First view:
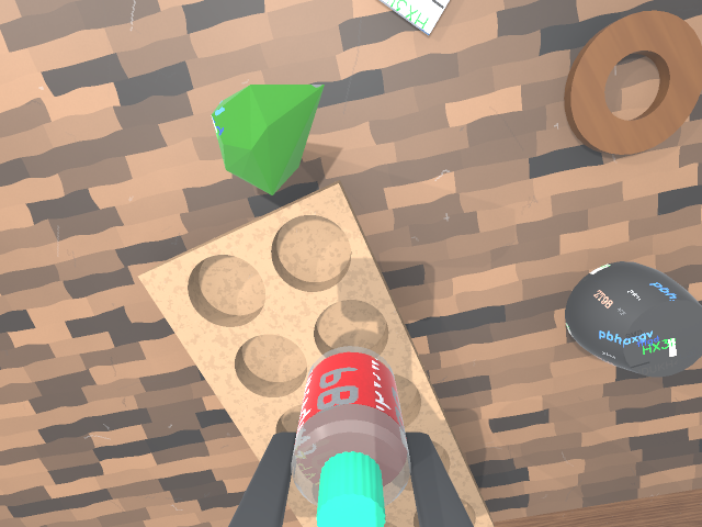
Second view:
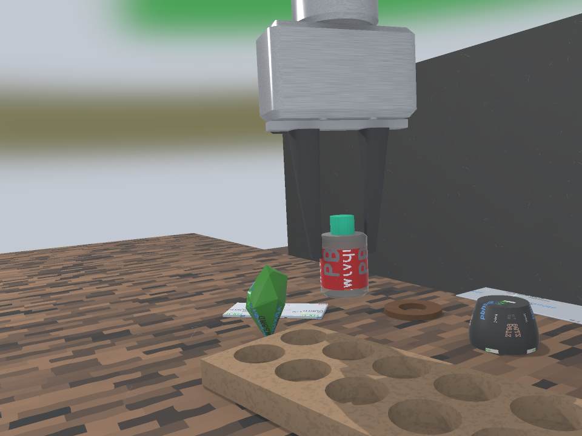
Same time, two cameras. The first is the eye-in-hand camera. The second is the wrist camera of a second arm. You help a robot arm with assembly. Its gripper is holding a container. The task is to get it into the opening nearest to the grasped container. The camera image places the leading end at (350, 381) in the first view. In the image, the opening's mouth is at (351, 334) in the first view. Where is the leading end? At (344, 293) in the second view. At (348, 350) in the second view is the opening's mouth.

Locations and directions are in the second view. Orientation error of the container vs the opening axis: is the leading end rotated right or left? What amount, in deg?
0°

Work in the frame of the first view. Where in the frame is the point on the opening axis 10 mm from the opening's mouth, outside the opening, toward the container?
(351, 345)

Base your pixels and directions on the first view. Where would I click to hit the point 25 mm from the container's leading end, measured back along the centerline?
(350, 432)

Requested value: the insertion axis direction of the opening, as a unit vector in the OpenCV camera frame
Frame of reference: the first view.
[0.00, -0.29, 0.96]

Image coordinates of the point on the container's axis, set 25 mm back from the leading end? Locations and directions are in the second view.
(343, 256)

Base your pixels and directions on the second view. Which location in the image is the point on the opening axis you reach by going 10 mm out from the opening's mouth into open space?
(347, 336)

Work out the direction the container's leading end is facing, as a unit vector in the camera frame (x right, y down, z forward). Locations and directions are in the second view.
[0.05, 0.99, 0.09]

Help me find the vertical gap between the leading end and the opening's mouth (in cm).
3.9

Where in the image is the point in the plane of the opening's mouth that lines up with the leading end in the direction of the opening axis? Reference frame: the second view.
(346, 349)

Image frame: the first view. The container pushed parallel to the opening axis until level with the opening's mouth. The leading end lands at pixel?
(350, 331)
